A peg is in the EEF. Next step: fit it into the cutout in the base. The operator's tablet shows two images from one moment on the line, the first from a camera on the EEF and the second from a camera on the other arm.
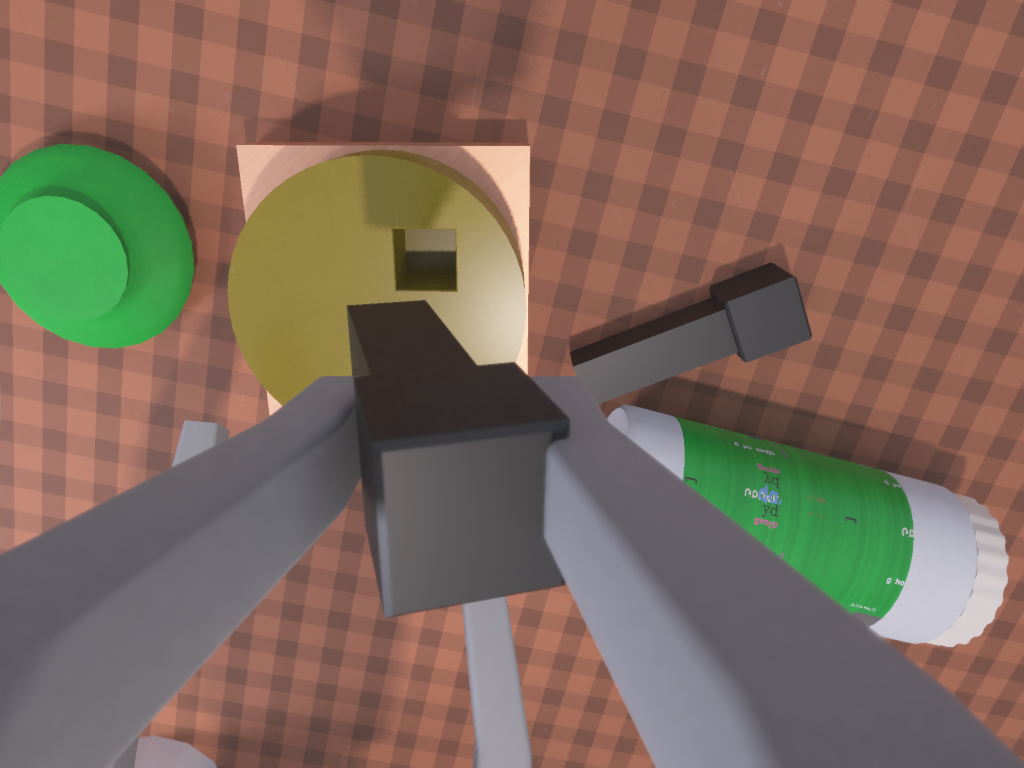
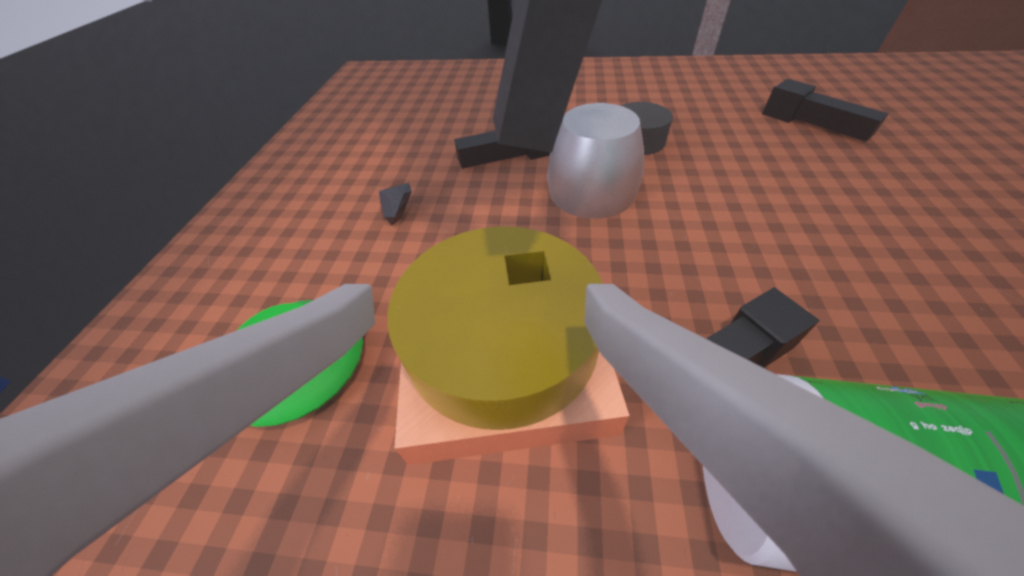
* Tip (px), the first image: x=388, y=340
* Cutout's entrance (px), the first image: x=425, y=260
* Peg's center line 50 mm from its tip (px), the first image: x=428, y=421
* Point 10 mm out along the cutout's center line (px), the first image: x=421, y=267
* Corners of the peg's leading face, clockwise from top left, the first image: x=346, y=305, x=425, y=299, x=428, y=373, x=352, y=380
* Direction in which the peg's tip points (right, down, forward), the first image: [-0.28, -0.33, 0.90]
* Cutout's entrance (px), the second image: x=527, y=267
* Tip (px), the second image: x=521, y=134
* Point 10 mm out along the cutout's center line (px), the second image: x=526, y=251
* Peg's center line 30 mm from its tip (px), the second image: x=548, y=30
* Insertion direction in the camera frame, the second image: [0.05, 0.65, 0.76]
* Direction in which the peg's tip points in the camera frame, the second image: [-0.23, 0.67, 0.70]
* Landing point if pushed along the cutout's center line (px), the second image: x=526, y=274
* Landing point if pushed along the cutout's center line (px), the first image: x=422, y=275

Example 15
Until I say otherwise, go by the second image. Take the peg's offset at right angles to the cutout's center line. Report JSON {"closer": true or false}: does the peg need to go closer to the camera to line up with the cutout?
{"closer": false}

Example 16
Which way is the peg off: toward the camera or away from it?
Toward the camera, 4.8 mm.

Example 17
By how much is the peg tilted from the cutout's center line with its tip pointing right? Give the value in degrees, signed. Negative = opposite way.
-16

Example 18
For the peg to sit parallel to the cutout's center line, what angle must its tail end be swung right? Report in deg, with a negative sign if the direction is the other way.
-16

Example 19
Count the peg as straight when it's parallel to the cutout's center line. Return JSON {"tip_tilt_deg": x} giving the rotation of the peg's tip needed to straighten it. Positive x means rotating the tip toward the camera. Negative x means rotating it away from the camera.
{"tip_tilt_deg": -3}

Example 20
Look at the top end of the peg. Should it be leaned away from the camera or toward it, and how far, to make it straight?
Toward the camera, 3 degrees

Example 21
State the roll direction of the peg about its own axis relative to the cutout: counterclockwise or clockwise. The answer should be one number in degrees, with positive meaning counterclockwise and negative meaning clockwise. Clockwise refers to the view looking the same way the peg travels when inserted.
0
